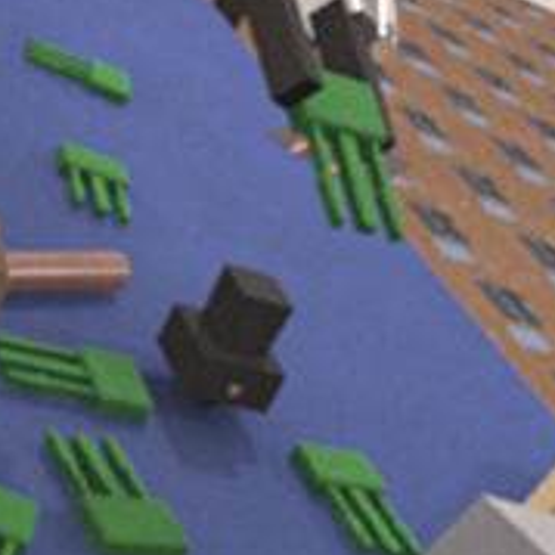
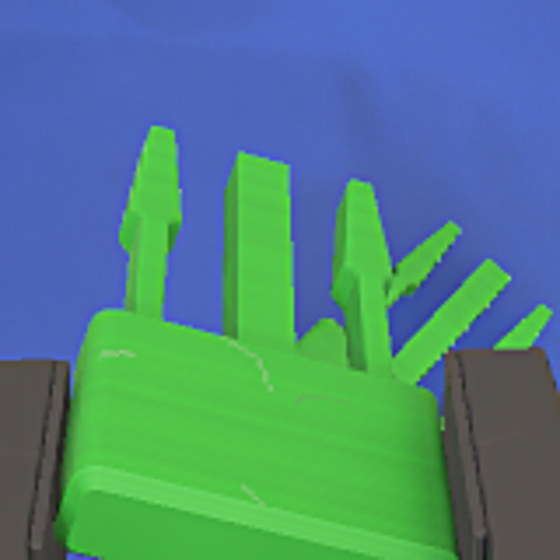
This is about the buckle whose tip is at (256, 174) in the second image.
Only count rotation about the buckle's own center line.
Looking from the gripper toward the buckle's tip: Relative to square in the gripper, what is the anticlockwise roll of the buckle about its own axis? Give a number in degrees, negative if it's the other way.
-18
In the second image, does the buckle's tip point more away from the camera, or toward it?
away
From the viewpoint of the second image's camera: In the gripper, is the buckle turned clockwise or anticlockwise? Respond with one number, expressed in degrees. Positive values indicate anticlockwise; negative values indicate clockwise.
-18
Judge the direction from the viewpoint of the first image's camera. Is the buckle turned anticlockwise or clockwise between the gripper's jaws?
anticlockwise
